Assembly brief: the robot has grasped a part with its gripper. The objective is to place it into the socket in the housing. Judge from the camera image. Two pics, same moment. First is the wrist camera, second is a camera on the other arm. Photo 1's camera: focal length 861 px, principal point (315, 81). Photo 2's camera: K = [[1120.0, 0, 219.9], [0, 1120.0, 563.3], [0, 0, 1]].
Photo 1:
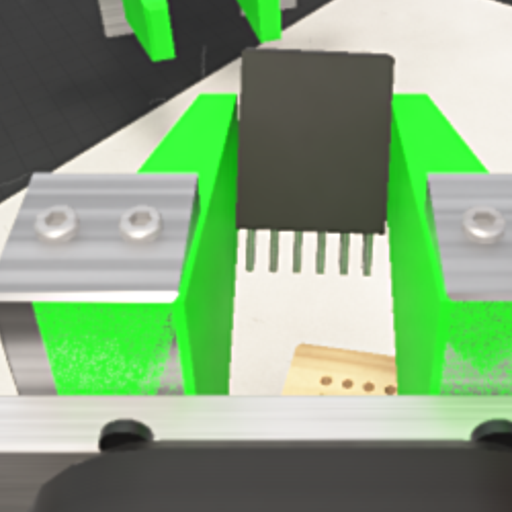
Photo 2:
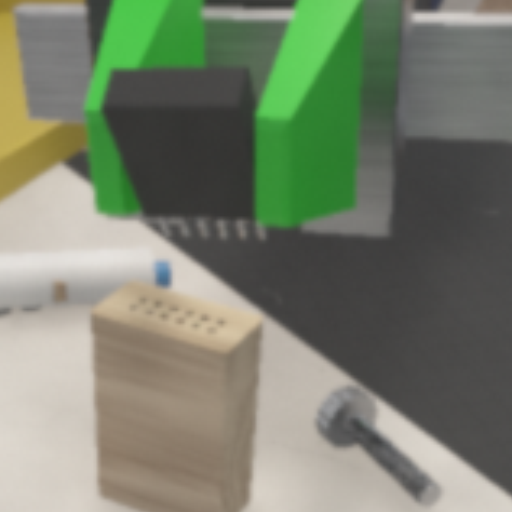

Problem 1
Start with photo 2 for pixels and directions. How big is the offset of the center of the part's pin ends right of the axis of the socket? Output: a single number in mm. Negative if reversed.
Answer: 7.1
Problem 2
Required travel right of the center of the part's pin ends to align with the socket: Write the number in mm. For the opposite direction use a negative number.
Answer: -7.1
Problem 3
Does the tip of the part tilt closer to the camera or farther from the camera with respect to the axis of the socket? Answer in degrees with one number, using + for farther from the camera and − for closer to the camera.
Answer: 27
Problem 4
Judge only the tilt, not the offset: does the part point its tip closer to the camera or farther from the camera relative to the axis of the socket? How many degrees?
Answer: farther, 27 deg
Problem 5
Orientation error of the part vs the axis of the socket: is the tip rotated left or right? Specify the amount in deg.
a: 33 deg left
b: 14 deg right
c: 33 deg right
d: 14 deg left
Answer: b
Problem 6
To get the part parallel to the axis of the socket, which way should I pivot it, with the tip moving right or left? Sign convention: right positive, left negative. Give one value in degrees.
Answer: -14
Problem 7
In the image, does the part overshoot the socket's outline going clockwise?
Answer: No.
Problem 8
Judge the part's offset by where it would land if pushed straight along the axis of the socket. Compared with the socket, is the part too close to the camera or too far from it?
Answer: Too close
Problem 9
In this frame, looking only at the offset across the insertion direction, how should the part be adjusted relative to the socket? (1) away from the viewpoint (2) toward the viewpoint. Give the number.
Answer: 1
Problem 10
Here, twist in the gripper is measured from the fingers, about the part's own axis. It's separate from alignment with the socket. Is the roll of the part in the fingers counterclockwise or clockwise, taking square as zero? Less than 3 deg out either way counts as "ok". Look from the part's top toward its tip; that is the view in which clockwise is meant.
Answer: ok
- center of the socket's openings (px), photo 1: (377, 397)
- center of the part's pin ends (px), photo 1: (308, 269)
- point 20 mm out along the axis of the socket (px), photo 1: (372, 311)
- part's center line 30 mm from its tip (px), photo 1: (317, 71)
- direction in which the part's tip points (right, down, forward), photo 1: [-0.04, 1.00, 0.08]
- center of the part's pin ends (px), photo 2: (217, 226)
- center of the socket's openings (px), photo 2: (176, 314)
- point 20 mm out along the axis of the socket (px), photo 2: (178, 217)
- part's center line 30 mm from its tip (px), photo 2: (177, 100)
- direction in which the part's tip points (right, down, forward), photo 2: [0.20, 0.37, 0.91]
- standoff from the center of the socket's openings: 22.4 mm
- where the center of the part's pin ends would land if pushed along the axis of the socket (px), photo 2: (213, 338)
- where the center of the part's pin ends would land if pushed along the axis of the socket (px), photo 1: (319, 364)
